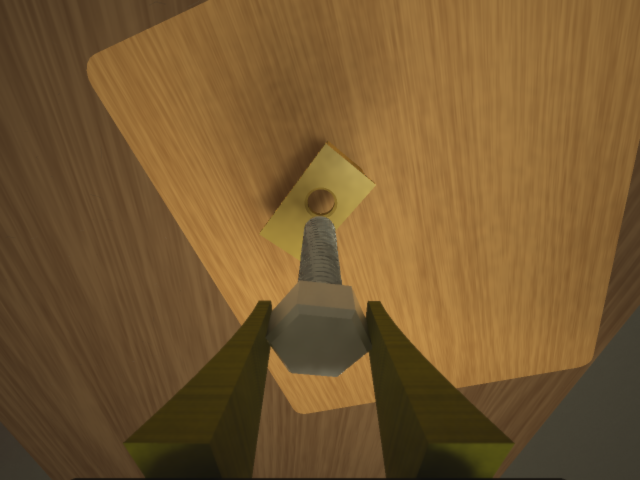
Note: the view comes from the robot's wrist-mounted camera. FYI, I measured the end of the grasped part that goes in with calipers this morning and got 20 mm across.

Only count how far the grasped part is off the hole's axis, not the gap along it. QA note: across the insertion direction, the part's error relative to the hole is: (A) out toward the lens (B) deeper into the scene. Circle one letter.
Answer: B
